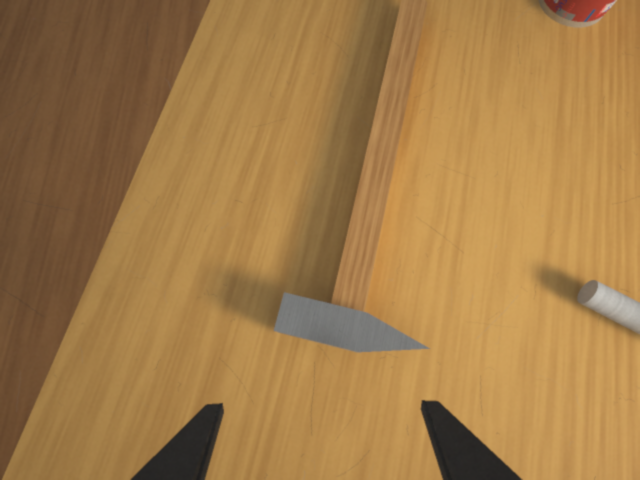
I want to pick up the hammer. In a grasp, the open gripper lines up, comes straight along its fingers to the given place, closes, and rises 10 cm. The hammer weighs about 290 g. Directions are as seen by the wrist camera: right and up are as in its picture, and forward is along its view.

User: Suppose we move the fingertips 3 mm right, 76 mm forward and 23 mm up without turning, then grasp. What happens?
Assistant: It slips out of the fingers as they lift.

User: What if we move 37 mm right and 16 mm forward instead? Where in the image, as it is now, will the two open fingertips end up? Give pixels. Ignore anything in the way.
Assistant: (327, 388) and (502, 385)

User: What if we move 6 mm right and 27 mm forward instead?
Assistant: (253, 378) and (416, 375)
